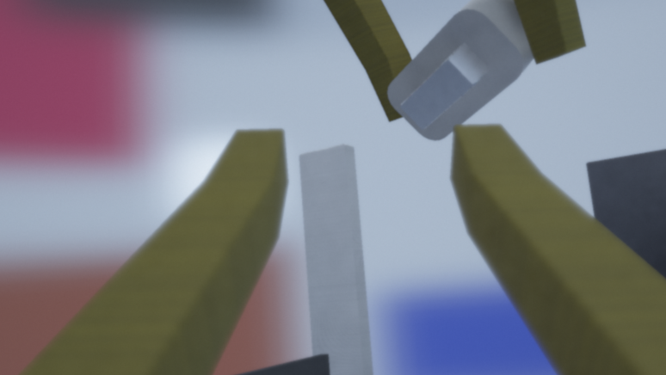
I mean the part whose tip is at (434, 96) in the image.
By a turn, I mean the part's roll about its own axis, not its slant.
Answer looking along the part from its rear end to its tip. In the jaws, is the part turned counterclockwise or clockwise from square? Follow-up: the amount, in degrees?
16° clockwise

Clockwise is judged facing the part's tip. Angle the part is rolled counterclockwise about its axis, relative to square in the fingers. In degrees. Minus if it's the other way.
+16

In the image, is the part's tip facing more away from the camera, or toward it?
Toward

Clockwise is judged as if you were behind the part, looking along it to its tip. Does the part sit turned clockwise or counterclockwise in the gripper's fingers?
Clockwise
